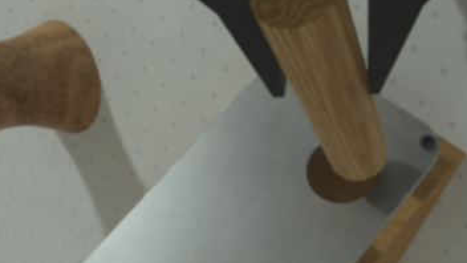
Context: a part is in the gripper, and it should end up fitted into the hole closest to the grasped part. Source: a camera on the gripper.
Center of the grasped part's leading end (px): (358, 153)
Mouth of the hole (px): (341, 169)
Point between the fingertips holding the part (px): (326, 87)
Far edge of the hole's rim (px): (340, 137)
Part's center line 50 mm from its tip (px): (318, 49)
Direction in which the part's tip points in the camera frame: [0.24, 0.32, 0.92]
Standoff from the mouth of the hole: 10 mm
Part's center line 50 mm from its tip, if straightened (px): (357, 45)
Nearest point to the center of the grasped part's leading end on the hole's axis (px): (340, 155)
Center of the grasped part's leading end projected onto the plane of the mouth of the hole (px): (359, 167)
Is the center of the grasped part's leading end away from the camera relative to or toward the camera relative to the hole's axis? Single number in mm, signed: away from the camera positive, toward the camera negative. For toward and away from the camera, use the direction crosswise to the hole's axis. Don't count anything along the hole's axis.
1
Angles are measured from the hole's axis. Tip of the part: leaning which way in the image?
Right
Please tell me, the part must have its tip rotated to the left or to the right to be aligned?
To the left.
